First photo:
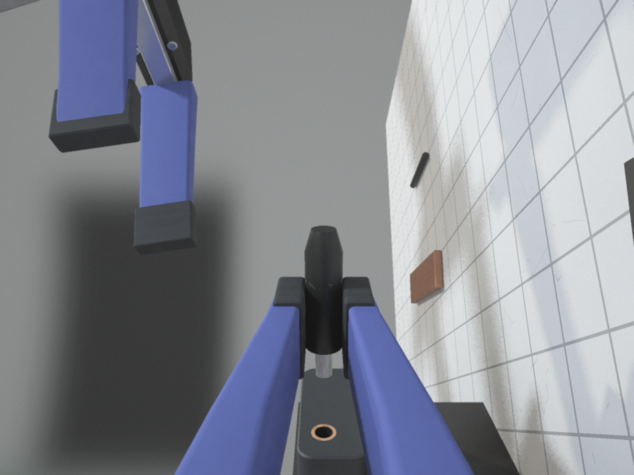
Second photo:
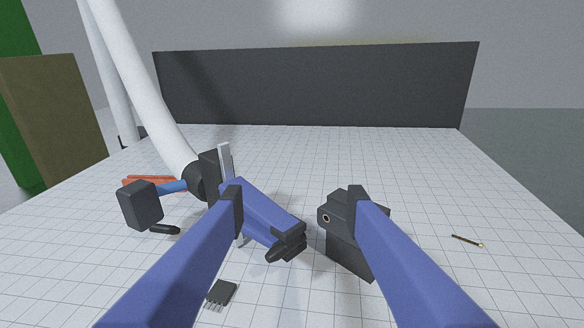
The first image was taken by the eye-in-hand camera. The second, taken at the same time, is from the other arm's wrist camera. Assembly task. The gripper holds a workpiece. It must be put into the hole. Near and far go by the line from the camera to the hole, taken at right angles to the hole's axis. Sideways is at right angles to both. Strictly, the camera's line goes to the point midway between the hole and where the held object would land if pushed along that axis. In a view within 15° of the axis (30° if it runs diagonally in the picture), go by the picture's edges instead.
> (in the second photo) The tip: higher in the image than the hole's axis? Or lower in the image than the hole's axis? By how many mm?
higher, 0.2 mm
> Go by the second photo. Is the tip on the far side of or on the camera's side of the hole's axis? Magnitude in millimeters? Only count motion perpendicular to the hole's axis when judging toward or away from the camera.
far side, 0.3 mm
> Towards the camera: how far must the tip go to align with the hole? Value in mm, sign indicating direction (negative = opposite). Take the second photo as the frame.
0.3
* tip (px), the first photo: (323, 375)
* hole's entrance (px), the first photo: (323, 432)
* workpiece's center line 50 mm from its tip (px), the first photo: (323, 229)
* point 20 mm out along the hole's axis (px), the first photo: (323, 381)
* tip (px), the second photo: (310, 229)
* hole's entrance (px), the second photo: (326, 218)
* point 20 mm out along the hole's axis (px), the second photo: (312, 228)
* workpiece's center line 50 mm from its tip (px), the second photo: (267, 258)
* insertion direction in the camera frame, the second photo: [0.72, -0.32, 0.62]
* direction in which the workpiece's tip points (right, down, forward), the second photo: [0.72, -0.32, 0.62]
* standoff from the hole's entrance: 22.3 mm
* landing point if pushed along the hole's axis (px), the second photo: (325, 218)
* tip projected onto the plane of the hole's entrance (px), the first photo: (324, 432)
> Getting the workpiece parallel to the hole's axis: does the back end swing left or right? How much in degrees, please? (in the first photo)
0 degrees
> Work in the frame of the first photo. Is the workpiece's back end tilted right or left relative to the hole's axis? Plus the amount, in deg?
0 degrees
